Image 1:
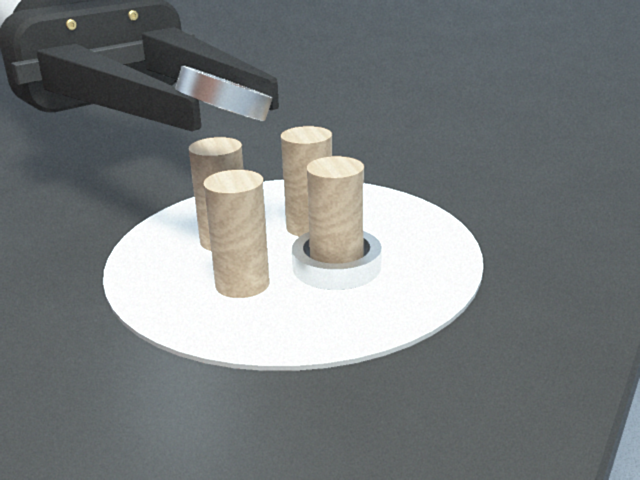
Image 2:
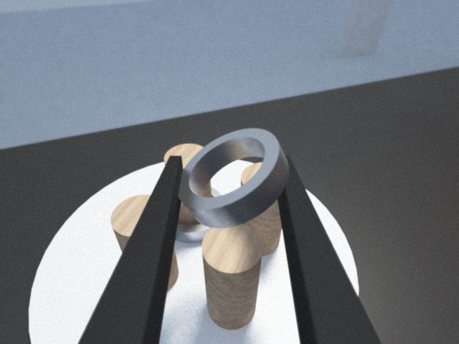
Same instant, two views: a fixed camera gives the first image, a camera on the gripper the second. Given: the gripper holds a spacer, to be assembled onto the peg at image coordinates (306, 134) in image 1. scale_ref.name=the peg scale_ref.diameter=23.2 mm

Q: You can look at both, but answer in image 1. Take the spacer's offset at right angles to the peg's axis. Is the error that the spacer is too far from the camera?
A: No
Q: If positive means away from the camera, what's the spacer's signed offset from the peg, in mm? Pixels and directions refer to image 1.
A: -19.3 mm
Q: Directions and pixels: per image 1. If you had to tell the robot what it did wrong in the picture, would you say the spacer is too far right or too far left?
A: I'd say it's too far left.
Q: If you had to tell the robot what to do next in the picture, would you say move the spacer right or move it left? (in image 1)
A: I'd say move it right.
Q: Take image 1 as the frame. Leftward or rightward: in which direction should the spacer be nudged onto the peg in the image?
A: Rightward
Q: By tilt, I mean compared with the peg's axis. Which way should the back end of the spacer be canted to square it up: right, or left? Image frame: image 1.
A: It should be canted left.
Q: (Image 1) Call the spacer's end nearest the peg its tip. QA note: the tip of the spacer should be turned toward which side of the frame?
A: Right
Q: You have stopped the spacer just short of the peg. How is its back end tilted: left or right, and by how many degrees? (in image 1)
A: Right, 22.1°
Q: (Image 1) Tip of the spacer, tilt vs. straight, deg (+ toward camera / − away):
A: 14.5°
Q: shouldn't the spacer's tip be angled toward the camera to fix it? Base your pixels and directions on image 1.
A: no
